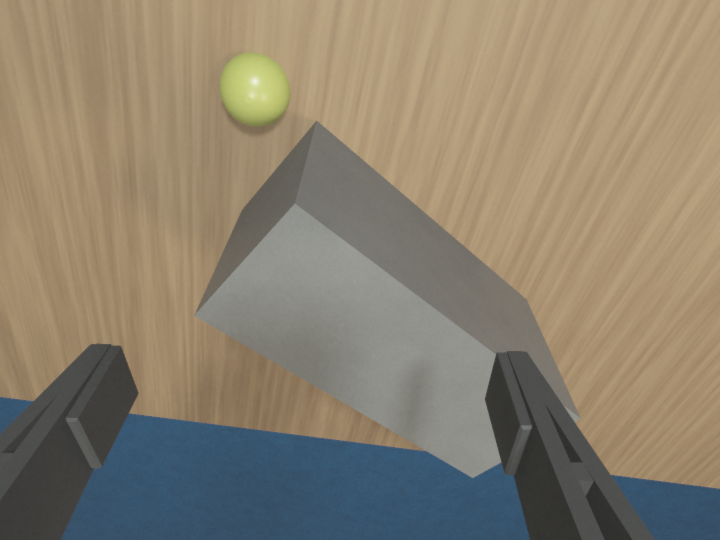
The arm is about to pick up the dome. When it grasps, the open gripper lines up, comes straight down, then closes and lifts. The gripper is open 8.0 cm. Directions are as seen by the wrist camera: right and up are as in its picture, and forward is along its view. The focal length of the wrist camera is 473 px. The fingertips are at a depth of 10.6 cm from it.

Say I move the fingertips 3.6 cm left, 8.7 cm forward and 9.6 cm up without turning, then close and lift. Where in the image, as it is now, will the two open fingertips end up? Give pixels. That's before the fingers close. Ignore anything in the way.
(145, 89) and (341, 93)

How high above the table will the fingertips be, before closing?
1.1 cm

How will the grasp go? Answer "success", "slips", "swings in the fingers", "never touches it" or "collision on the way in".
slips

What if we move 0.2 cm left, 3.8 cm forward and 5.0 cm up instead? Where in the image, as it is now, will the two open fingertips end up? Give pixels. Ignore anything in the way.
(184, 176) and (447, 181)

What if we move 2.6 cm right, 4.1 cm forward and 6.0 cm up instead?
(278, 148) and (536, 153)

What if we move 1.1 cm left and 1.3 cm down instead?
(81, 428) and (440, 434)
